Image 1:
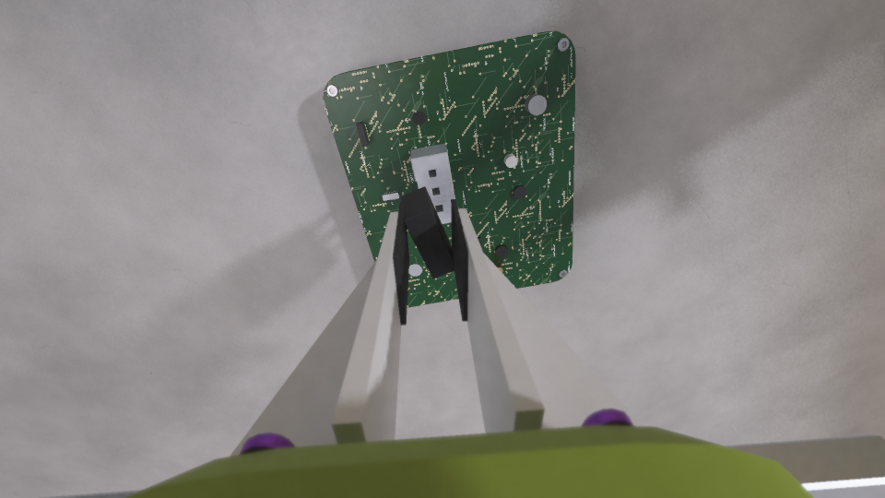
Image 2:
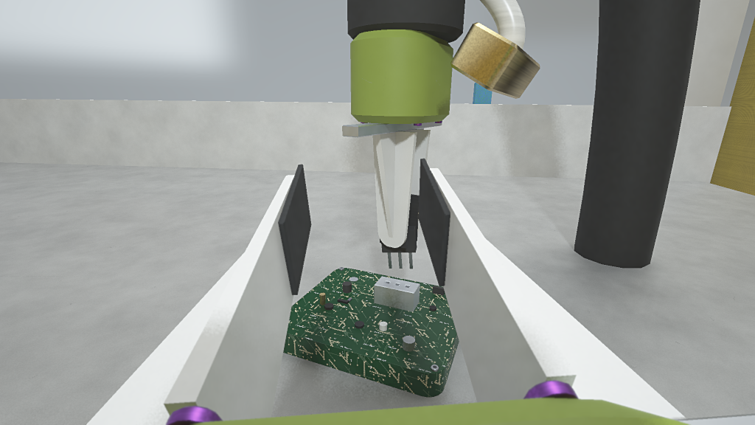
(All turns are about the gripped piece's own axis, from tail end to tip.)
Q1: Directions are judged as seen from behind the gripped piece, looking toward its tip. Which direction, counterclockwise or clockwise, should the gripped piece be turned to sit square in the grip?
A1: clockwise
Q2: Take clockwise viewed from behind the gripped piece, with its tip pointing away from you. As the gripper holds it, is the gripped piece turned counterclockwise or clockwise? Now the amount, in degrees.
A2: counterclockwise, 19°
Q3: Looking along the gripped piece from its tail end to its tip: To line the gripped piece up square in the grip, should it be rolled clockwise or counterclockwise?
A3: clockwise
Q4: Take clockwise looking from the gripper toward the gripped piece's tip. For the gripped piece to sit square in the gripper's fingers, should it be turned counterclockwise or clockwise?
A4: clockwise
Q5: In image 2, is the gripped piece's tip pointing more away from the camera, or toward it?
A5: away
